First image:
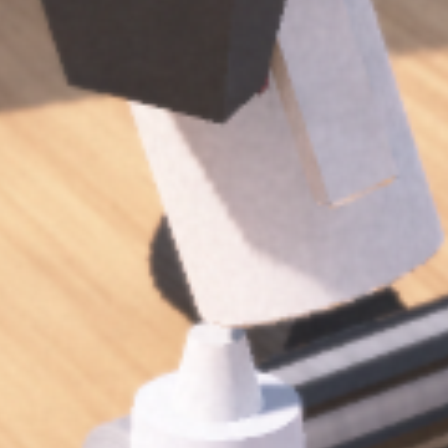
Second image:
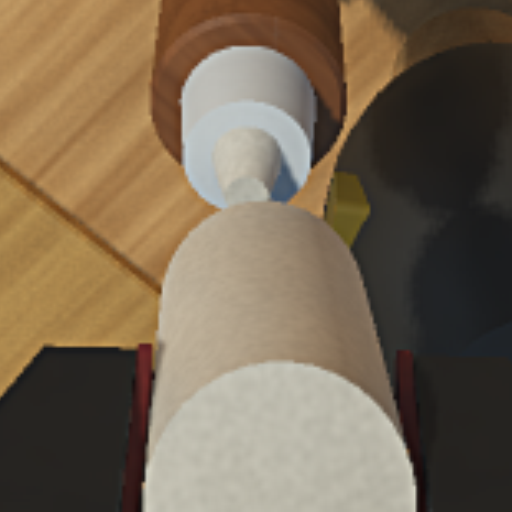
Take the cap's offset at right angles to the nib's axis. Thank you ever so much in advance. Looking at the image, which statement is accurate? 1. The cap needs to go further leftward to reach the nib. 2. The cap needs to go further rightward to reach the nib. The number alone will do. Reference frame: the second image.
1
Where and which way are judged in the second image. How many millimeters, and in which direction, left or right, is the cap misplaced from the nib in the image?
1.5 mm, right
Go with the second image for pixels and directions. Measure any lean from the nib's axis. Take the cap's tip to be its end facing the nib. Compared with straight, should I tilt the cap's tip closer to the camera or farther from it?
Closer to the camera.
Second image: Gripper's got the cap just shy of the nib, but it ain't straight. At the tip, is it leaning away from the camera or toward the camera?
Away
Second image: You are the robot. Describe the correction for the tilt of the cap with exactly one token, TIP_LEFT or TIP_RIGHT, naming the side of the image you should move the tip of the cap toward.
TIP_RIGHT
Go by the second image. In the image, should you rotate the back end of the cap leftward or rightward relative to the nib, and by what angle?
Leftward, 2°
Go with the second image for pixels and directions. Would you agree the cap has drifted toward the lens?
No
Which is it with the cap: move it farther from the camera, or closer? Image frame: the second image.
Move it closer to the camera, 7.0 mm.
